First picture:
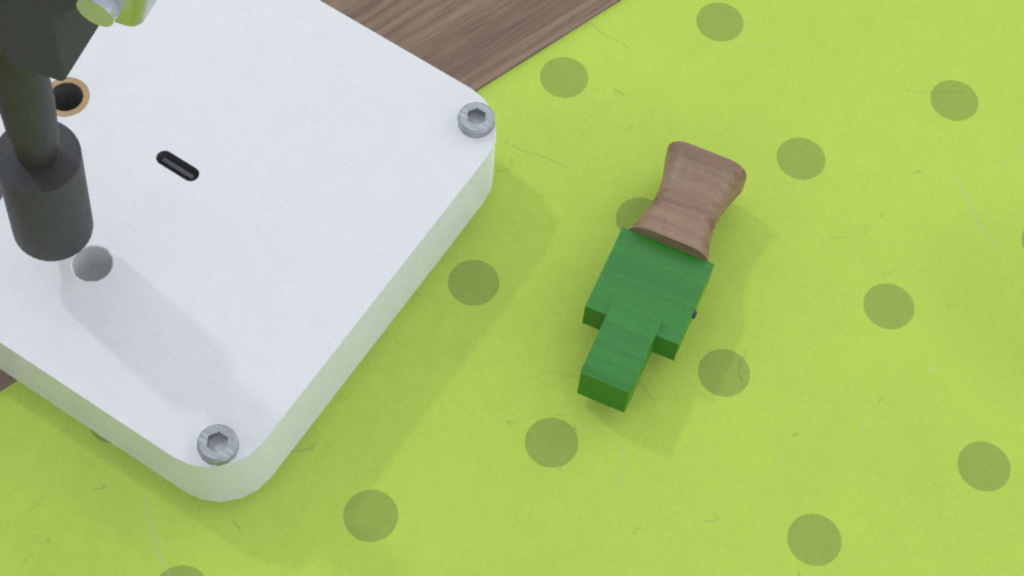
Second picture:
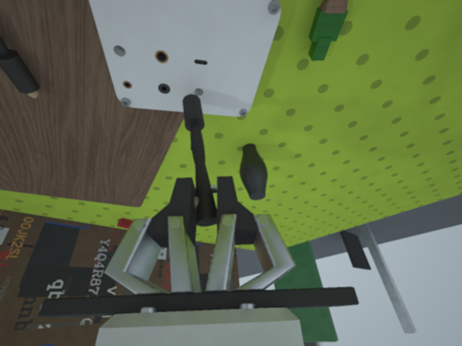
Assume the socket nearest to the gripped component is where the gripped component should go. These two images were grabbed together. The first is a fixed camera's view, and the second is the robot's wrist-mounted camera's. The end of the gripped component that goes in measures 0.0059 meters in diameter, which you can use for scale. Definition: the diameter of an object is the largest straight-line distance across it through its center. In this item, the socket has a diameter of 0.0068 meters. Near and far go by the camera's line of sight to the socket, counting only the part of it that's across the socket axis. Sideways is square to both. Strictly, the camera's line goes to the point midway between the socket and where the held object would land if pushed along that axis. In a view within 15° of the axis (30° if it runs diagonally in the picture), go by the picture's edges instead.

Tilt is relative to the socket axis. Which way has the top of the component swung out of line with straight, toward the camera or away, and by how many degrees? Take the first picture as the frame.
Toward the camera, 4.3°
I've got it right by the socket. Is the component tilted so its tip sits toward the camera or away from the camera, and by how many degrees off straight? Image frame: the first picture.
Tip away from the camera, 4.3°
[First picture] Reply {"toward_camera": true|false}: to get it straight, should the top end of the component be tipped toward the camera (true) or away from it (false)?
{"toward_camera": false}
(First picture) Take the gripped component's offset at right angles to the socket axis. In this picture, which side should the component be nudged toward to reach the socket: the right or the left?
It should be nudged toward the right.
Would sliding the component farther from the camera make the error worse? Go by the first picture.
Yes
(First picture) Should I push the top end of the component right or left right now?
Left
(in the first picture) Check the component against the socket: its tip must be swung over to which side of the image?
Right
